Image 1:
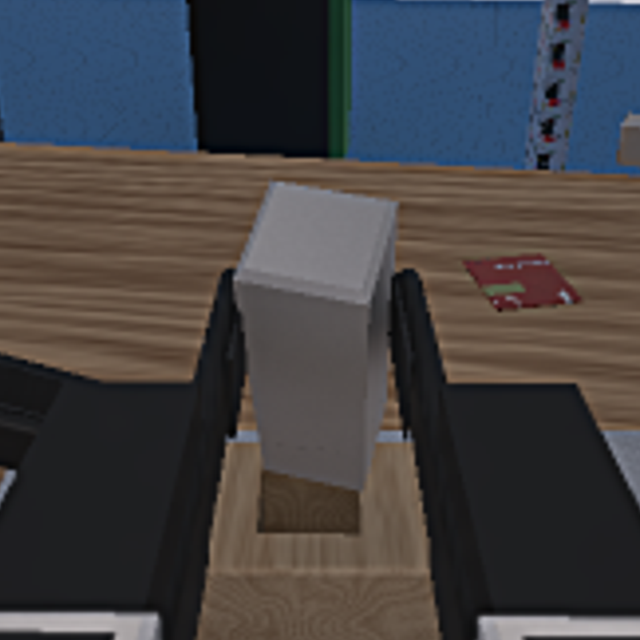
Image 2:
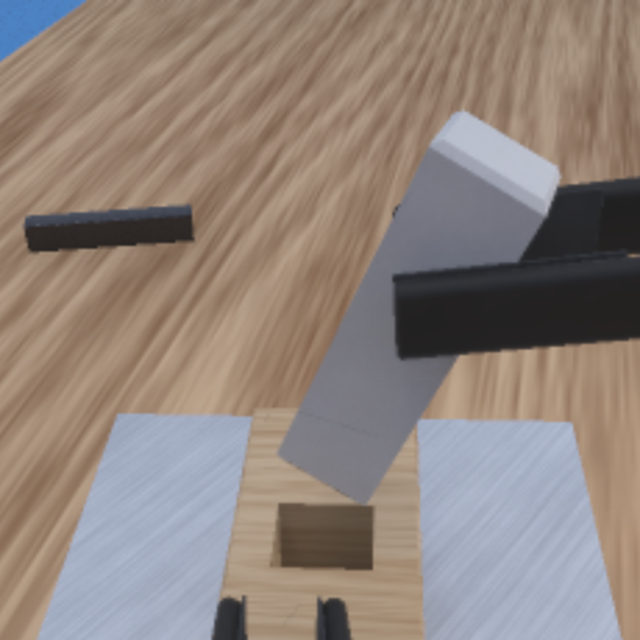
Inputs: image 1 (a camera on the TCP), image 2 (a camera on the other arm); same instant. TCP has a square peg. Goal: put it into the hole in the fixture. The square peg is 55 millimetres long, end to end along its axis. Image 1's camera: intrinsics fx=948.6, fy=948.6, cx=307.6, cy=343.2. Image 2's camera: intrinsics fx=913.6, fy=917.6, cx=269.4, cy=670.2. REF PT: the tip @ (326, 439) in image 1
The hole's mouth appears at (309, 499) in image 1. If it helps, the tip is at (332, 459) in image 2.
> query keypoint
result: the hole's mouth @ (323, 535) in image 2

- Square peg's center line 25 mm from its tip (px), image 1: (322, 362)
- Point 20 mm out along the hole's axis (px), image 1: (308, 412)
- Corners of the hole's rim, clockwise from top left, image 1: (262, 466), (358, 467), (362, 534), (256, 534)
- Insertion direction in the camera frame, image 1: [0.01, 0.85, 0.53]
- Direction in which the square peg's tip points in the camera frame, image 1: [0.04, 0.56, 0.82]
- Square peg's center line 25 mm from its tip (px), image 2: (397, 342)
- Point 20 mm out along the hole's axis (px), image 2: (324, 445)
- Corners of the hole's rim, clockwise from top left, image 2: (278, 503), (374, 505), (372, 570), (269, 567)
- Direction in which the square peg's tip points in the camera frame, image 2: [-0.37, 0.58, 0.73]
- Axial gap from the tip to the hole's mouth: 15 mm
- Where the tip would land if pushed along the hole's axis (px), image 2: (331, 525)
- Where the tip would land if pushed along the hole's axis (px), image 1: (326, 503)

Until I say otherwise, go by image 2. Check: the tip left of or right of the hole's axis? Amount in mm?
1 mm right

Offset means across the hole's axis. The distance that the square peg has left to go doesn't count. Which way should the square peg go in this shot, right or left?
It should go left.

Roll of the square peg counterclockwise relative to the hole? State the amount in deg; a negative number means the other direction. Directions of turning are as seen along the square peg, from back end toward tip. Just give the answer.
-15

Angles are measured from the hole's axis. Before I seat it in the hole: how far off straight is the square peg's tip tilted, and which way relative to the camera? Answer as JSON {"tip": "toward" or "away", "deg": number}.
{"tip": "away", "deg": 2}

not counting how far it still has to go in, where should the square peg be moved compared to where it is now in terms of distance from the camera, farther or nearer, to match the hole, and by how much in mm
nearer, 3 mm

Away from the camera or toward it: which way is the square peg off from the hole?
away

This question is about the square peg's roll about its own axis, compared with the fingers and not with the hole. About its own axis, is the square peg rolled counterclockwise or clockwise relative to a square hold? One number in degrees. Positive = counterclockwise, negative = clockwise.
-14

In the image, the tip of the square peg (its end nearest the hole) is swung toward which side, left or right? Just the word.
left

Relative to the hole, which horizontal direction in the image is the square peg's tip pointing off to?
Left
